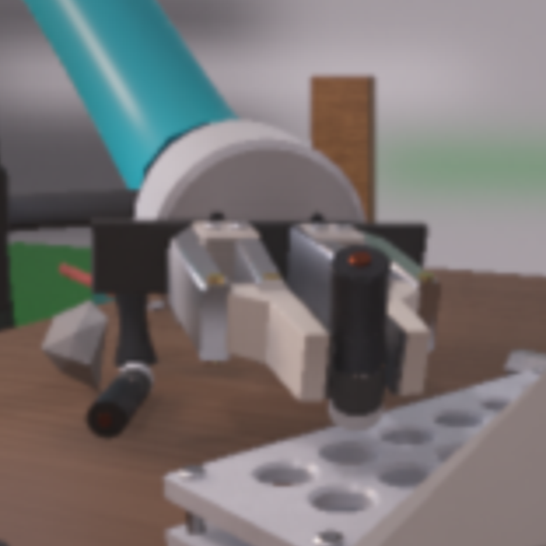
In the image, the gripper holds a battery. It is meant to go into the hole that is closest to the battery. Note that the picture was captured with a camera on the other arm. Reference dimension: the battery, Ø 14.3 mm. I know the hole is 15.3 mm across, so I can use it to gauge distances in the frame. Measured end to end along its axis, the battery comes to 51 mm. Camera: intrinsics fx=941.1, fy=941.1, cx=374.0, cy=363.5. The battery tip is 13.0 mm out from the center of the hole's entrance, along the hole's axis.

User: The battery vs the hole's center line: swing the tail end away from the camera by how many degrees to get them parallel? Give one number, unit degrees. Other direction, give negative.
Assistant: 28
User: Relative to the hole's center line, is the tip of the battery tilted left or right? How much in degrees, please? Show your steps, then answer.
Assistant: Tip at (356, 412)
50 mm back along its center line: (360, 261)
If it were straight, that would be at (356, 224)
The difference has a component of 3.9 px right
At about 4.13 px/mm, that's 3.9 / 4.13 = 0.9 mm
Its tail end leans asin(0.9 / 50) = 1° that way, so its tip points left
Final answer: Left, 1 deg
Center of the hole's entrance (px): (350, 452)
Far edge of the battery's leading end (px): (356, 393)
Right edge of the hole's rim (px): (377, 452)
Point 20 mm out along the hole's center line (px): (349, 382)
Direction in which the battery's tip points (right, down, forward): [-0.03, 0.73, 0.68]
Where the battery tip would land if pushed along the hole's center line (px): (356, 458)
